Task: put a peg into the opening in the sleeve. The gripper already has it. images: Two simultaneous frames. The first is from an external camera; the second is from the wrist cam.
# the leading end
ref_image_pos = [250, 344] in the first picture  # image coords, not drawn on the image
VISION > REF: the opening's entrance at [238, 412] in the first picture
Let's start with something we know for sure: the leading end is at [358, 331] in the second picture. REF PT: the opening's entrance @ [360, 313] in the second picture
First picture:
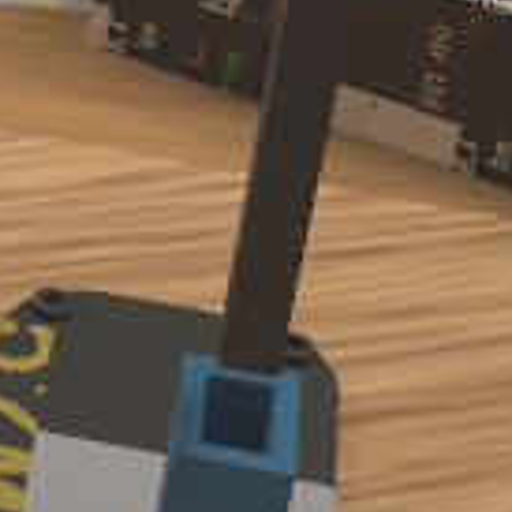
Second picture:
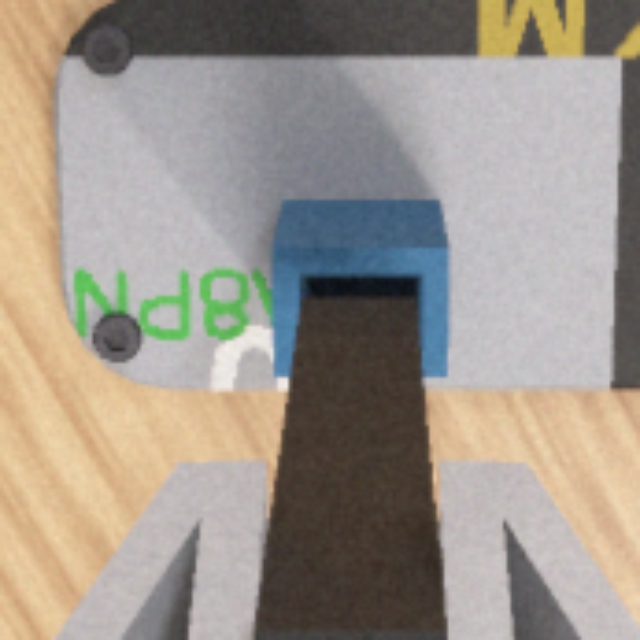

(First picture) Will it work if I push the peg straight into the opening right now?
Yes. It's lined up and straight, so guide it straight in.
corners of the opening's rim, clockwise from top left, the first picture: [208, 372], [275, 385], [270, 453], [201, 440]
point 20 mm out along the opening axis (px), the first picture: [271, 245]
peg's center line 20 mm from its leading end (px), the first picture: [283, 172]
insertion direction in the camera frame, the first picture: [-0.05, 0.87, 0.49]
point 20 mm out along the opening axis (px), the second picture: [359, 363]
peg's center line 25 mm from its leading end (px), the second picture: [356, 400]
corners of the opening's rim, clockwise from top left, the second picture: [300, 275], [420, 275], [420, 350], [300, 350]
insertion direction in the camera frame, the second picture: [0.00, -0.32, 0.95]
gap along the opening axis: 8.4 mm
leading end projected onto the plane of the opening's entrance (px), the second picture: [358, 311]
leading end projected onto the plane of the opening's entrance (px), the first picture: [236, 413]
